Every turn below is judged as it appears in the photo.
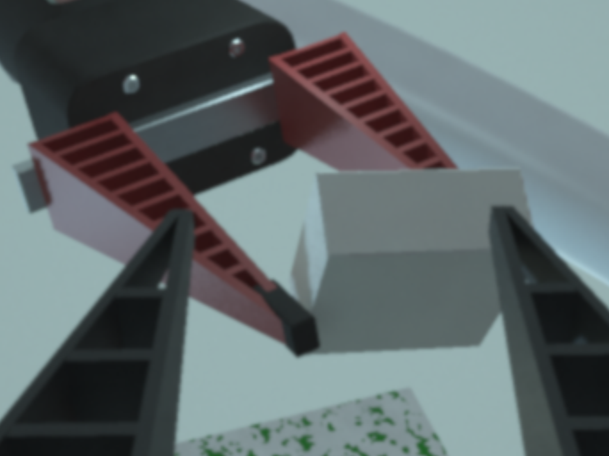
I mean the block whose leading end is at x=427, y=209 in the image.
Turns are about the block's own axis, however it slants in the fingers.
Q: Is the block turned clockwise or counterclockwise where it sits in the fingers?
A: Clockwise
